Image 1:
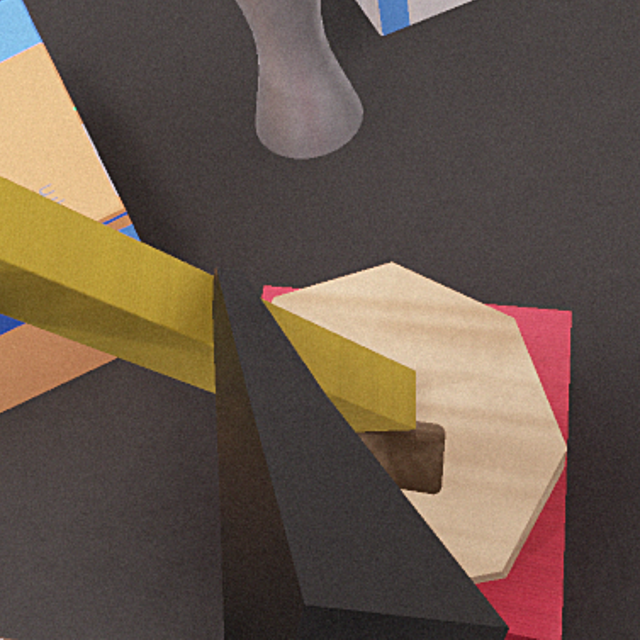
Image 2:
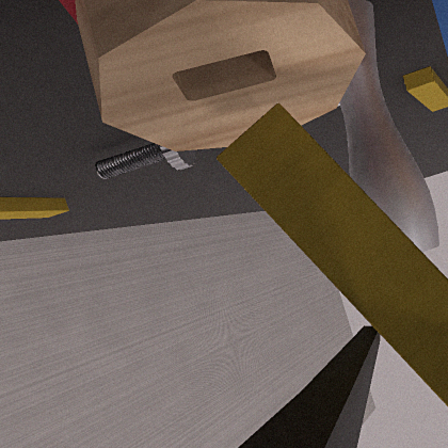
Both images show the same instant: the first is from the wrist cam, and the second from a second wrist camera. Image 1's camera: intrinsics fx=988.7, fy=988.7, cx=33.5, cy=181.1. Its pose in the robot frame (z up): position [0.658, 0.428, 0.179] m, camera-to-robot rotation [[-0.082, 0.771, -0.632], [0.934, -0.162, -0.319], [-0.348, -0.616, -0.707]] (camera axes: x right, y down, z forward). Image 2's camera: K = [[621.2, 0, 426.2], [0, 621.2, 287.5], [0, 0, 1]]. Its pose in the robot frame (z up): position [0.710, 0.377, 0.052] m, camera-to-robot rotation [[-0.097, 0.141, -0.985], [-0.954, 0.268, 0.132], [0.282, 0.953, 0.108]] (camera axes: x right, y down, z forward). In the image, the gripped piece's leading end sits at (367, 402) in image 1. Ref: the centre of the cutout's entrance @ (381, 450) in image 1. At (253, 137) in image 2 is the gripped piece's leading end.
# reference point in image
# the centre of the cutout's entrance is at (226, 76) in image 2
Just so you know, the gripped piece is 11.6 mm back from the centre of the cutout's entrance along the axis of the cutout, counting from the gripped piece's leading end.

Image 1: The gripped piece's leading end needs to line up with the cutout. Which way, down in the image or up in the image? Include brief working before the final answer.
Tip at (367, 402), cutout at (381, 450)
Gap along the axis ≈ 11.6 mm
Pushed straight in, it lands at (377, 415)
Its miss has a component of 35.4 px up in the image
Scale that way ≈ 6.02 px/mm
Offset = 35.4 / 6.02 = 5.9 mm
=> Down

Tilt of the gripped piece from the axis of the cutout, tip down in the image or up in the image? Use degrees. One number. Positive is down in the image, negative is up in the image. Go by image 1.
+6

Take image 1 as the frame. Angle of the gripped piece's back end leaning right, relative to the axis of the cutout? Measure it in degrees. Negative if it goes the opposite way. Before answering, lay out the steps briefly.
Tip at (367, 402)
50 mm back along its center line: (154, 314)
If it were straight, that would be at (309, 324)
The difference has a component of 161.5 px left
At about 7.78 px/mm, that's 161.5 / 7.78 = 20.8 mm
Its back end leans asin(20.8 / 50) = 25° that way, so its tip points right
=> -25

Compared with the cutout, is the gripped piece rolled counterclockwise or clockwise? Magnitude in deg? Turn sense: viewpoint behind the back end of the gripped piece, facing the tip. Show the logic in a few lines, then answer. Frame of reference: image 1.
Across its tip, its midline runs from (367, 432) to (368, 374)
Matched to the cutout, that would run from (365, 432) to (370, 374)
So it's rolled about 6° counterclockwise
=> 6° counterclockwise

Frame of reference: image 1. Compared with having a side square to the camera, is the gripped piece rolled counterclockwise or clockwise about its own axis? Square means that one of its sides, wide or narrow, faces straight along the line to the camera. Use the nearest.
Counterclockwise
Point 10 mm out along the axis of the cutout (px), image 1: (373, 441)
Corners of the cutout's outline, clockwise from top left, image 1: (326, 408), (446, 424), (441, 496), (319, 475)
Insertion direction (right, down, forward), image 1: [0.42, 0.37, 0.83]
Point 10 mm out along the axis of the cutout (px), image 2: (239, 119)
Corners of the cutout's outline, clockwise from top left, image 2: (169, 73), (267, 48), (277, 79), (188, 102)
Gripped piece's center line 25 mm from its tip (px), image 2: (332, 221)
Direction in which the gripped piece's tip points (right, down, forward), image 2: [-0.69, -0.72, 0.09]
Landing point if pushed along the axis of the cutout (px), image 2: (238, 89)

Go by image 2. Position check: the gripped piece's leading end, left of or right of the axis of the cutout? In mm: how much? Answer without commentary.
1.7 mm right

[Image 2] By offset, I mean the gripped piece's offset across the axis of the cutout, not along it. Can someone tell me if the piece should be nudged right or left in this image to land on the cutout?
It should be nudged left.
